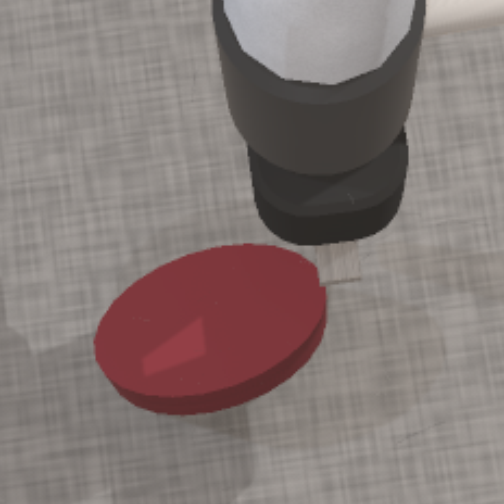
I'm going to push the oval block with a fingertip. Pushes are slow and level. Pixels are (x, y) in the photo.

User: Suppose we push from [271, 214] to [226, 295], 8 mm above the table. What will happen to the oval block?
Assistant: It slides along with almost no turn.
